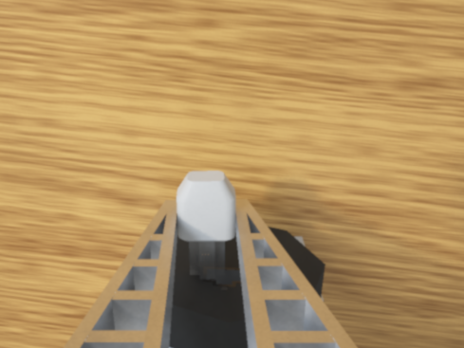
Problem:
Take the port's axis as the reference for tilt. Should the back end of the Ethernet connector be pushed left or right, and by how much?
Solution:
Right, 2.3°
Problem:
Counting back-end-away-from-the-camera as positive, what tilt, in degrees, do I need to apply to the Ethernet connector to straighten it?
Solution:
3.1 degrees
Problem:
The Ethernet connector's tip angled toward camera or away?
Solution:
away
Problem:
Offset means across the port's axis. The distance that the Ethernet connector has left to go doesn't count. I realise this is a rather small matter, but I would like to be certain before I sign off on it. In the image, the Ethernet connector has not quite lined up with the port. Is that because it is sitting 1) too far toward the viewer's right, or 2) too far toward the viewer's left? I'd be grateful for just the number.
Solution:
2
